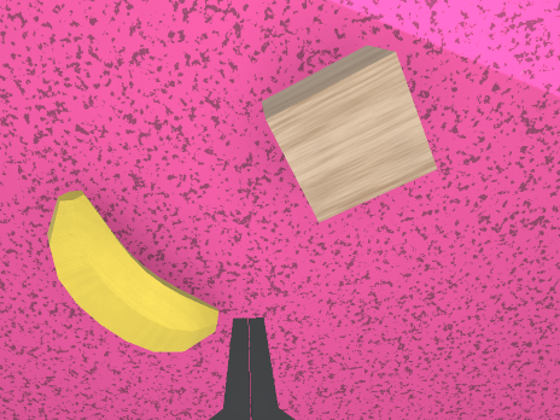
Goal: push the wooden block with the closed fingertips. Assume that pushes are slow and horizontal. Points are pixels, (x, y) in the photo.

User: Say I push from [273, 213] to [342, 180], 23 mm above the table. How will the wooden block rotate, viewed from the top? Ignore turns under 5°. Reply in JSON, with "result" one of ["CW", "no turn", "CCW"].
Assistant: {"result": "CCW"}
